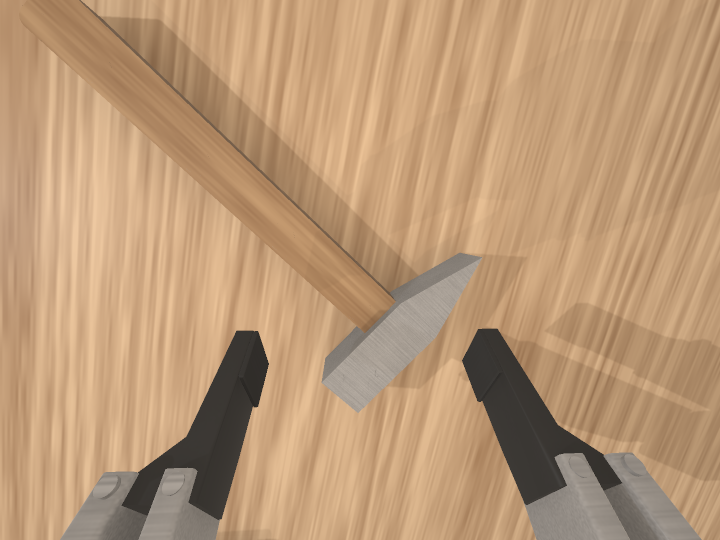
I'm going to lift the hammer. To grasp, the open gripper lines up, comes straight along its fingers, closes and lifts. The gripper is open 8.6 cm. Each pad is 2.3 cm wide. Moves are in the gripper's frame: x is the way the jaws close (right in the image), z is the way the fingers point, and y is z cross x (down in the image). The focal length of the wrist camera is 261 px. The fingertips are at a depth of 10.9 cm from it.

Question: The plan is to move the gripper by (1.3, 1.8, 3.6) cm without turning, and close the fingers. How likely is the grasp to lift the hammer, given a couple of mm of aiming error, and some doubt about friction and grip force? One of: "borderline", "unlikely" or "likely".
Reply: borderline
